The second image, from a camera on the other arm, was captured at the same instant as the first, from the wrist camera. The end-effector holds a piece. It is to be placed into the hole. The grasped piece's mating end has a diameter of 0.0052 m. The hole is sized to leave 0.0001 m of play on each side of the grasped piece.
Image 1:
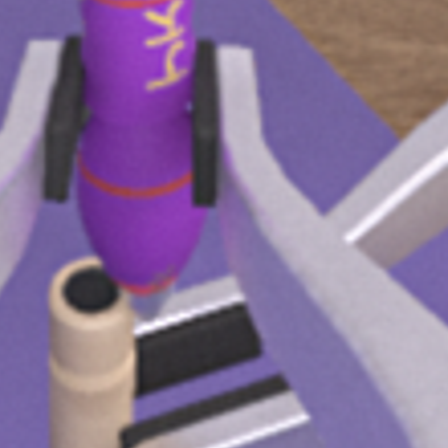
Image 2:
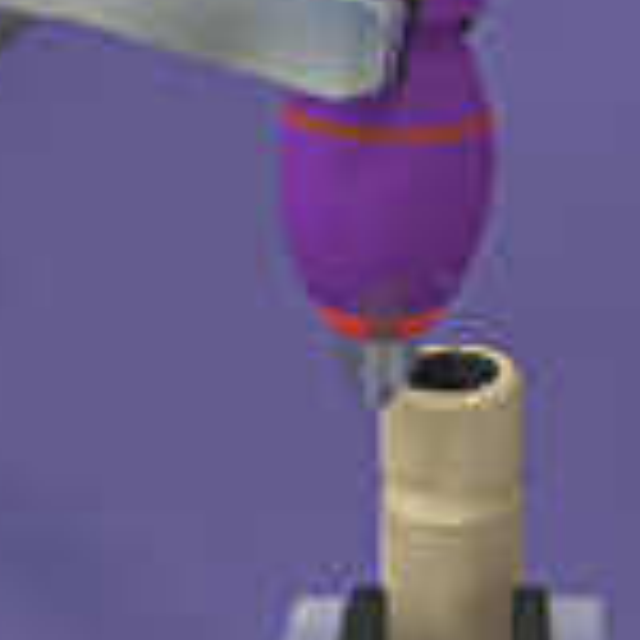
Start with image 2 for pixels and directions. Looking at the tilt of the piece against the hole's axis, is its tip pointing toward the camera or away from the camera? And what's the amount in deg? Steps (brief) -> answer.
If it were straight, the piece would be seen about 65° from end-on
It's seen about 66° from end-on
Its tail end leans 66 - 65 = 1° away from the camera, so its tip points toward the camera
=> 1° toward
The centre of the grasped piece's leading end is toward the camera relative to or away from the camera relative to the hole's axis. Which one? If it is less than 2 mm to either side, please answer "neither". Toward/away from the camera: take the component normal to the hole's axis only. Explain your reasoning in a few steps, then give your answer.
Image 2: tip at (374, 401), hole at (450, 371)
Image 1: tip at (147, 313), hole at (91, 289)
Let g be the gap along the axis, d the offset away from image 2's camera, and s the offset to the right in image 2
s ≈ -4.5 mm
In image 2 it looks -1.6 mm out along the axis: 0.91 g + 0.42 d + 0.01 s = -1.6
In image 1 it looks 5.4 mm across the axis (right is positive): -0.96 d - 0.27 s = 5.4
Solving: g = 0.3 mm, d = -4.4 mm
=> Toward
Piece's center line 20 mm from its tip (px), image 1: (140, 125)
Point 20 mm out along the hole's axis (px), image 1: (93, 111)
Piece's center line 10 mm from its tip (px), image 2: (382, 235)
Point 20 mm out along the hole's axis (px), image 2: (448, 51)
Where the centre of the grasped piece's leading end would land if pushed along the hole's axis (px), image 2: (374, 405)
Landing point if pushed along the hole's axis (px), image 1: (147, 315)
